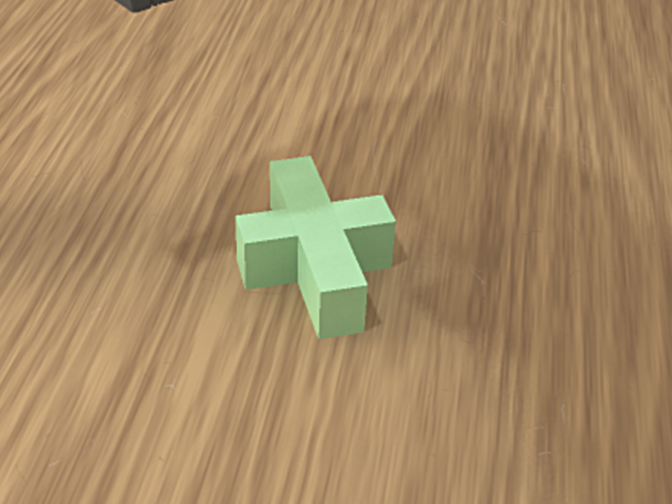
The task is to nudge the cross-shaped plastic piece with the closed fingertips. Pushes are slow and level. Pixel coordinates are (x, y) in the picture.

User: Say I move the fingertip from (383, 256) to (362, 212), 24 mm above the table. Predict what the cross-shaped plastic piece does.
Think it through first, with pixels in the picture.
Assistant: In the picture, it goes mostly up.
The center of mass is at (314, 242). Projected to the push's height, it's at (314, 227).
The push's line passes right of the center of mass.
Pushing up, right of the center of mass, turns it counterclockwise.
Answer: It slides, and turns counterclockwise by about 30° (seen from above).
